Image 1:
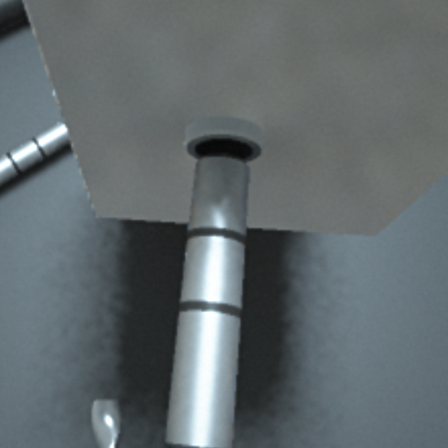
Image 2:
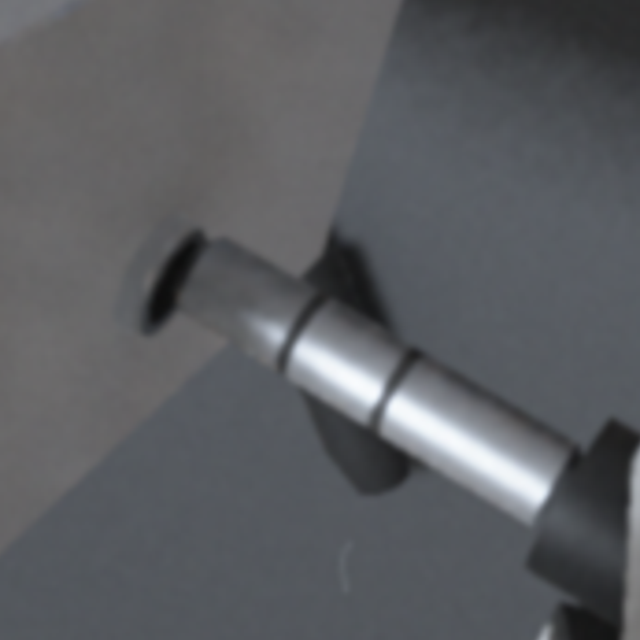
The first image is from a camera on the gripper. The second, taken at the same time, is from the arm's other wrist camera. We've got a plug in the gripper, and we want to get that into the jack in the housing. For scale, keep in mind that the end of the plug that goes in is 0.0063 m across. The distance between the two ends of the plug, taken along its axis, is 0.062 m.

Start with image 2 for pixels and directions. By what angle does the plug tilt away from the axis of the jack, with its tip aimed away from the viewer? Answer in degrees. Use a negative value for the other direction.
-1
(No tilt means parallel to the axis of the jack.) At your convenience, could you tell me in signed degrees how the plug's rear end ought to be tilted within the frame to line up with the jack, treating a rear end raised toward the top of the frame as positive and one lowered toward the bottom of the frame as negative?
+2°
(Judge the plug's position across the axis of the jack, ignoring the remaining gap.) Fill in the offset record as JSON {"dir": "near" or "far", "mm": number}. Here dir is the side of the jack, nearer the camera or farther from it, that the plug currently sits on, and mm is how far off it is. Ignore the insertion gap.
{"dir": "far", "mm": 1.8}
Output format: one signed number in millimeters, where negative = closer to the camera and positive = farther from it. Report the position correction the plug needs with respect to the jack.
-1.8
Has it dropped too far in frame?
No
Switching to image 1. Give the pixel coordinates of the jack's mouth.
(223, 149)
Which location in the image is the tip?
(223, 160)
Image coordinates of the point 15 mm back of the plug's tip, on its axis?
(211, 292)
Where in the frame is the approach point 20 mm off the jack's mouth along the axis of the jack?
(215, 338)
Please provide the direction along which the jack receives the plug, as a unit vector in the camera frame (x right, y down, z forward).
[0.06, -0.87, 0.48]
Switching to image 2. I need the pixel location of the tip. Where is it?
(193, 268)
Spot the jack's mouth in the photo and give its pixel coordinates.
(173, 282)
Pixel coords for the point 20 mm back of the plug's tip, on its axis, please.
(436, 413)
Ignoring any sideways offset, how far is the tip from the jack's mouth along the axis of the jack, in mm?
0.2 mm
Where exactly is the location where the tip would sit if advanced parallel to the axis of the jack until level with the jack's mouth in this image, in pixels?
(190, 266)
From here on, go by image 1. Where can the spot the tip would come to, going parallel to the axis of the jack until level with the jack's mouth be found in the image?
(223, 158)
